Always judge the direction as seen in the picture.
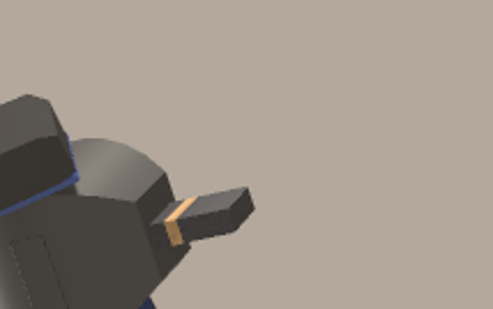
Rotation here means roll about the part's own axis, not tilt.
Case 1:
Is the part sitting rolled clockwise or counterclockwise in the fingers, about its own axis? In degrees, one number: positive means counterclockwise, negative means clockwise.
-18

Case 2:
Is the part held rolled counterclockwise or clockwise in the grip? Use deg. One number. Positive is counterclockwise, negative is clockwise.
-18
